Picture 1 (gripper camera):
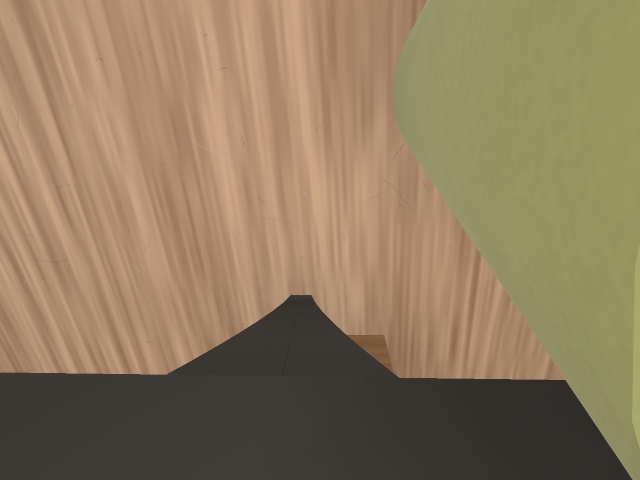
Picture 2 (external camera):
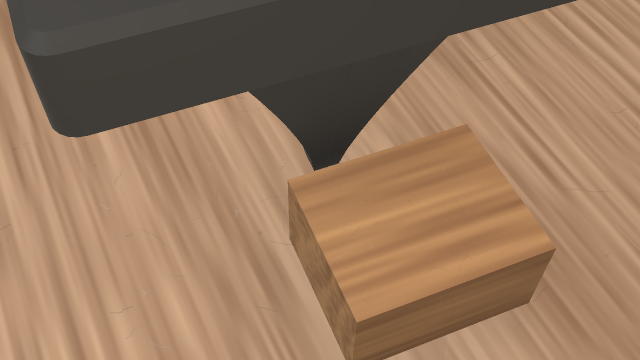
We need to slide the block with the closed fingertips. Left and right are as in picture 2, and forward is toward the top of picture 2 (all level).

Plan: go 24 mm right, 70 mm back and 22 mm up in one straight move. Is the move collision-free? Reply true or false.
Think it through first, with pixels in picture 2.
Path of the gripper's tip: (322, 161) to (429, 337)
Height above the table: 4 mm to 26 mm
After 15 mm, a finger hits the block at (317, 172).
Answer: false
